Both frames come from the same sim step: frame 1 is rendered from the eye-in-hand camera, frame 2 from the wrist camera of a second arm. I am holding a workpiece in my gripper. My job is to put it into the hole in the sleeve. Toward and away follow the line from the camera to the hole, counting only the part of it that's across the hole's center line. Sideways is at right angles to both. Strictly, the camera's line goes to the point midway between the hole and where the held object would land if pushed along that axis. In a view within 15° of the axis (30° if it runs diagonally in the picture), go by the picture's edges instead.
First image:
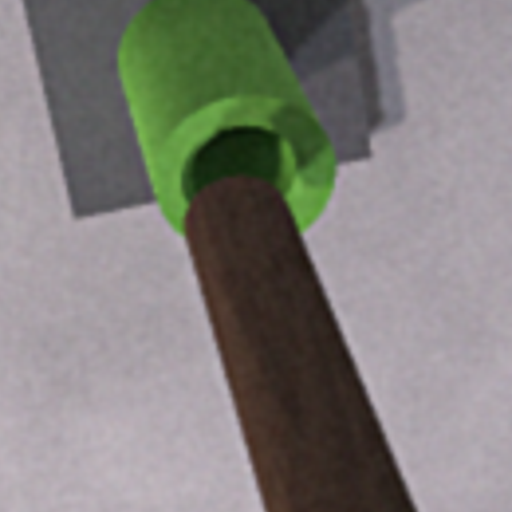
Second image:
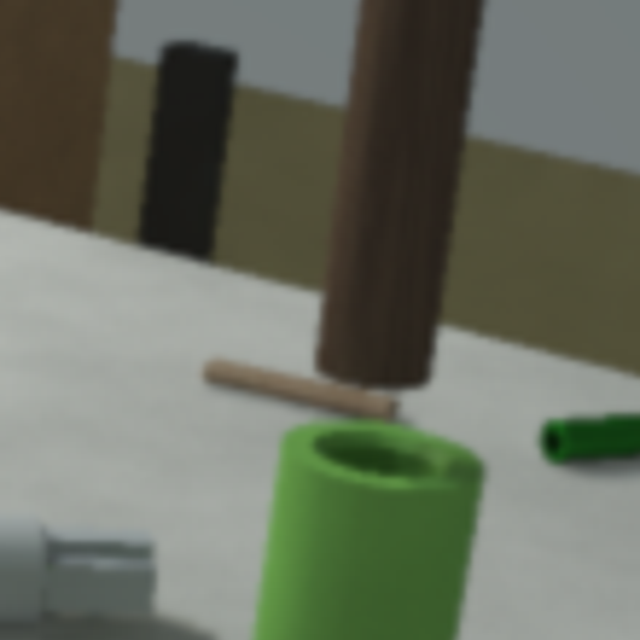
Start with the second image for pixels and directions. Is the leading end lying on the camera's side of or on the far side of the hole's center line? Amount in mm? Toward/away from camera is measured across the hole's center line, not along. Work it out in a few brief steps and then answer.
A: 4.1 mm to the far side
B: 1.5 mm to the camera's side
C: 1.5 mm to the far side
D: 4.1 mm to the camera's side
The second image: leading end at (372, 373), hole at (383, 453)
The first image: leading end at (237, 223), hole at (245, 177)
Let g be the gap along the axis, d the offset away from the second image's camera, and s the offset to the right in the second image
s ≈ -2.7 mm
In the second image it looks 8.9 mm out along the axis: 0.95 g + 0.3 d = 8.9
In the first image it looks 5.0 mm out along the axis: 0.52 g - 0.69 d - 0.51 s = 5.0
Solving: g = 8.9 mm, d = 1.5 mm
So: C
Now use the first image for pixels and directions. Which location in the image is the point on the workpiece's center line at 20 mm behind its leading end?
(270, 317)
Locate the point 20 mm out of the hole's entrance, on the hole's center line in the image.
(279, 261)
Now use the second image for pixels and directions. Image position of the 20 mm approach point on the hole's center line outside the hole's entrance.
(409, 285)
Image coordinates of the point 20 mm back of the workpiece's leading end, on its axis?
(395, 202)
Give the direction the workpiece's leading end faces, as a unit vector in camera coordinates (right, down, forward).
[-0.09, 0.94, 0.34]
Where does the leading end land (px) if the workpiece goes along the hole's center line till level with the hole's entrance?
(360, 446)
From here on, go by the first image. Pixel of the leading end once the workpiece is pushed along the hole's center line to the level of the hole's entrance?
(223, 187)
